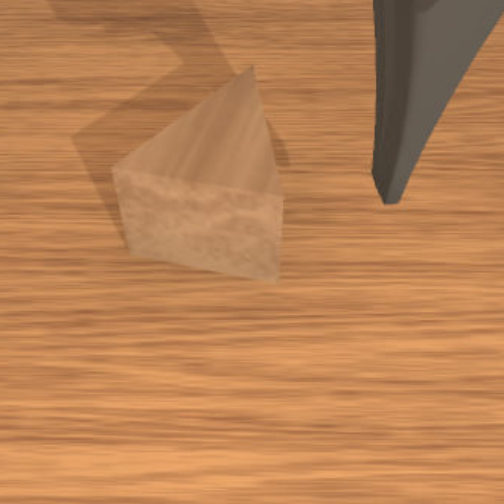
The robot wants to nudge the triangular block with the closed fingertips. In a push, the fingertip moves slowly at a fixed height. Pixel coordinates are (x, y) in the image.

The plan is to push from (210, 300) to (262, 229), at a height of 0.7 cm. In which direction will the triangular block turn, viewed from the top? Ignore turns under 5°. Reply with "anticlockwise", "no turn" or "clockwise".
anticlockwise
